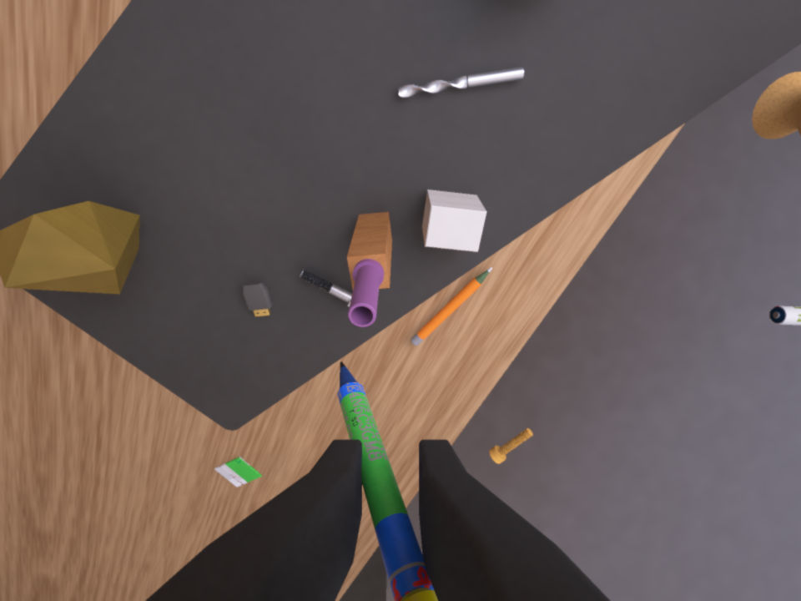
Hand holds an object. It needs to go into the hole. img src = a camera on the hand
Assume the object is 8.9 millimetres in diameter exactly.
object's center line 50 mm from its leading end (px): (379, 483)
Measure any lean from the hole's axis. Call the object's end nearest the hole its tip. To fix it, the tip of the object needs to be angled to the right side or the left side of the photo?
It needs to be angled to the right side.
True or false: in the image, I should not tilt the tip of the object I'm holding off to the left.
True
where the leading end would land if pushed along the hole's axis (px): (352, 307)
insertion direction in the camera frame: [0.00, -0.50, 0.87]
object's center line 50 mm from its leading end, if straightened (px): (316, 484)
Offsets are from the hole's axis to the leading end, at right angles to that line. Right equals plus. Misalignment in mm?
-4.9 mm
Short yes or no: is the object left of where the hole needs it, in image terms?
Yes
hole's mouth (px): (362, 315)
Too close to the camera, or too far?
Too close.
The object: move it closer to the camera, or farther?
Farther
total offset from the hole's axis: 6.0 mm
